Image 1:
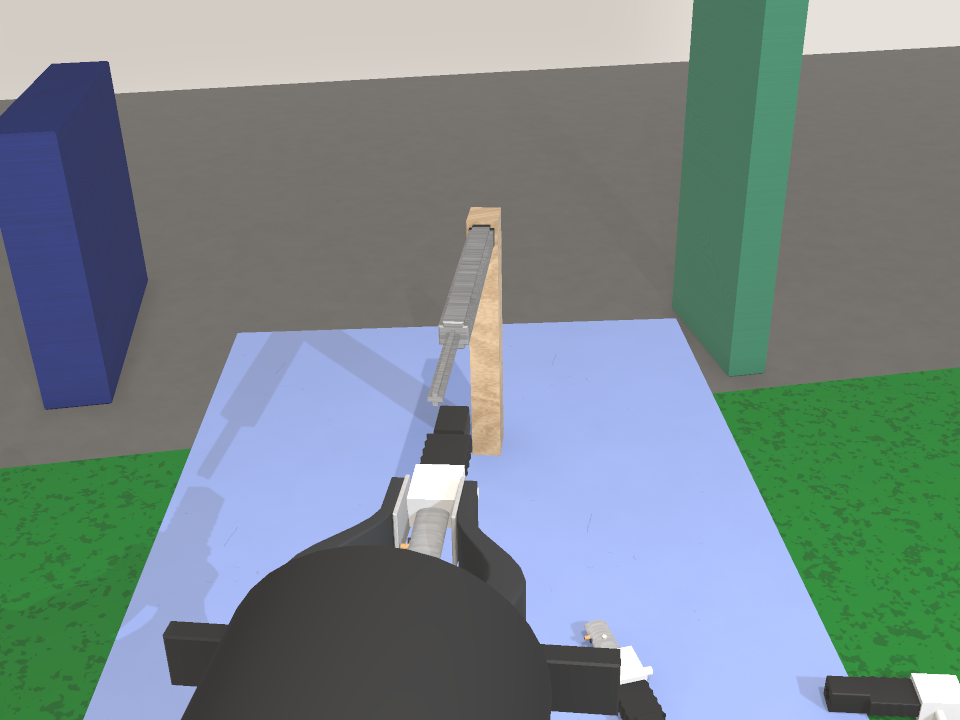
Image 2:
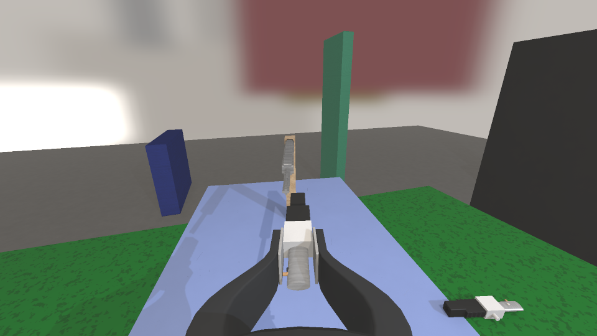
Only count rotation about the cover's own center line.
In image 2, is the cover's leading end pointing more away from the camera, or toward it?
away
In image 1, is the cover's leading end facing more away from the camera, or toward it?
away
